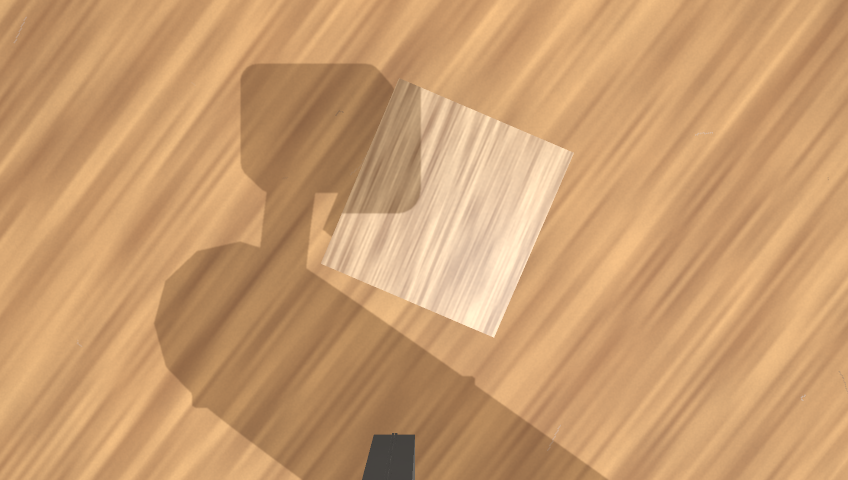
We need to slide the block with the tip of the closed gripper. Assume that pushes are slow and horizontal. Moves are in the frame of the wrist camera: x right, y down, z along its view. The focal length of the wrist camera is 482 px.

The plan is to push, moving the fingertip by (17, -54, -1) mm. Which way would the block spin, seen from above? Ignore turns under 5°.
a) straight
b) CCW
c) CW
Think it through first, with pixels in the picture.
The push goes from (394, 457) to (450, 277).
In the picture, it goes mostly up.
The center of mass is at (443, 212).
The push's line passes right of the center of mass.
Pushing up, right of the center of mass, turns it counterclockwise.
Answer: b

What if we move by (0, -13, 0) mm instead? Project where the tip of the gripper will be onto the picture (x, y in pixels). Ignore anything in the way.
(394, 414)

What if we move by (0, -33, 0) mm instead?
(394, 346)

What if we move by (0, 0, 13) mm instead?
(397, 439)

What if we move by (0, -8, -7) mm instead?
(393, 441)
